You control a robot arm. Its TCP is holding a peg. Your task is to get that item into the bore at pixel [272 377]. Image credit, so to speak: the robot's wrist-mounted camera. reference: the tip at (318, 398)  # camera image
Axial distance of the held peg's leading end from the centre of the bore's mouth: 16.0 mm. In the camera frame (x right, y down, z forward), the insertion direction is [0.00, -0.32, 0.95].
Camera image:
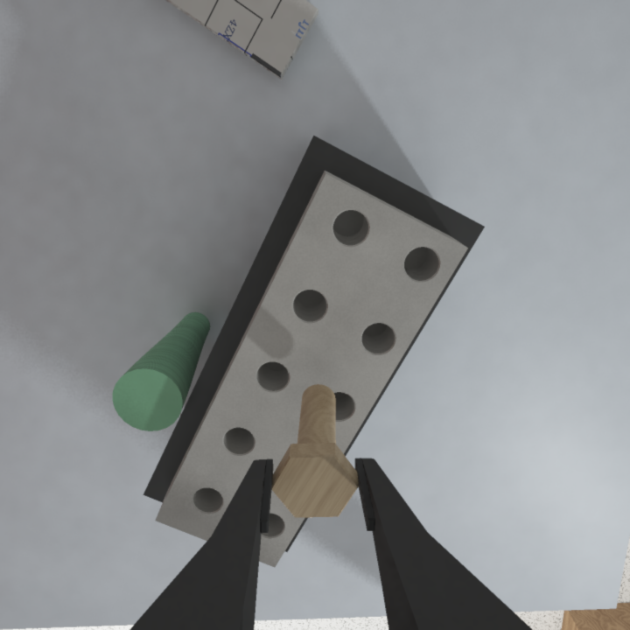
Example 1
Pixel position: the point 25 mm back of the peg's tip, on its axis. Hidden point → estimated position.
(316, 433)
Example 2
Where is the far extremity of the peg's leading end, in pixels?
(317, 413)
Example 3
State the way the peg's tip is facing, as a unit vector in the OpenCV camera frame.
[0.03, -0.37, 0.93]
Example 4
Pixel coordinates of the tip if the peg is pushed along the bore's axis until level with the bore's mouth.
(318, 382)
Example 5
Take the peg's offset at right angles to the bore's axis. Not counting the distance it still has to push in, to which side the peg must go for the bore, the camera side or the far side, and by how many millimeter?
To the camera side, 1 mm.
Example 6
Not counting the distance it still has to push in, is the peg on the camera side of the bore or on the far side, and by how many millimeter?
On the far side, 1 mm.
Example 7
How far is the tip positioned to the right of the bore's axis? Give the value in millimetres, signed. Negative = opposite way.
20
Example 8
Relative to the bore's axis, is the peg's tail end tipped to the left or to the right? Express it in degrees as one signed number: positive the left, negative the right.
2
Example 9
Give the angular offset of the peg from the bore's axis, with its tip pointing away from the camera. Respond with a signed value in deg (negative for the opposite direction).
-3
